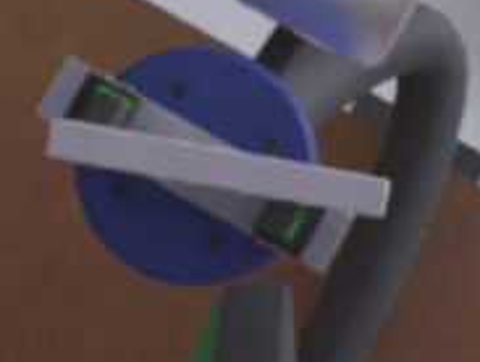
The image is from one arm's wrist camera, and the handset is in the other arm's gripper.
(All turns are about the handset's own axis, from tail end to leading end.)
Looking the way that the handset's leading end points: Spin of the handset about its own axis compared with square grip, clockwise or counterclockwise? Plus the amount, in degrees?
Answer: 19° clockwise
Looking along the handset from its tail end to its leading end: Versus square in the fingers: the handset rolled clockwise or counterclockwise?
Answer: Clockwise
